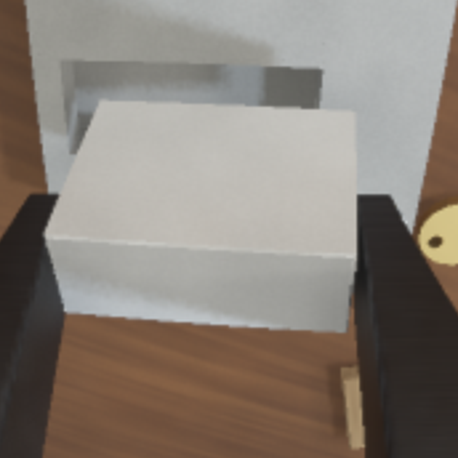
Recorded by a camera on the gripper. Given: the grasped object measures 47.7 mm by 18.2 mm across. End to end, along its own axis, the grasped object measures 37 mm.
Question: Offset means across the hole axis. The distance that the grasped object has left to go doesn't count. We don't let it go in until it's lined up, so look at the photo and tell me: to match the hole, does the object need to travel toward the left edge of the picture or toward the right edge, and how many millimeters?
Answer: Toward the left edge, 8 mm
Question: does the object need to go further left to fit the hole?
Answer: yes
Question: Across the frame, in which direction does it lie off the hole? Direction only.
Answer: right
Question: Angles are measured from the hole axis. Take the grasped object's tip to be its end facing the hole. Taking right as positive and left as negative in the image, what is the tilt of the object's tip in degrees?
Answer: 4°
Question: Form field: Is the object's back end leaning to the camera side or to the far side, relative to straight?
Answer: The back end leans 4° to the far side.
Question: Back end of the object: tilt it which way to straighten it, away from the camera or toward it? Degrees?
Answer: Toward the camera, 4°
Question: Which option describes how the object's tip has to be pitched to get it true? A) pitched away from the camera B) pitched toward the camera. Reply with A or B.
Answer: A
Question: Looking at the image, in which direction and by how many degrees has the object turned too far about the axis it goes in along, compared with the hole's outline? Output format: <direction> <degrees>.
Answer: counterclockwise 3
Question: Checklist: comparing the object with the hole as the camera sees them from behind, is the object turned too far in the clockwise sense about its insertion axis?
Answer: No
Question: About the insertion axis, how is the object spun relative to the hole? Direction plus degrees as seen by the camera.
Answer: CCW 3°
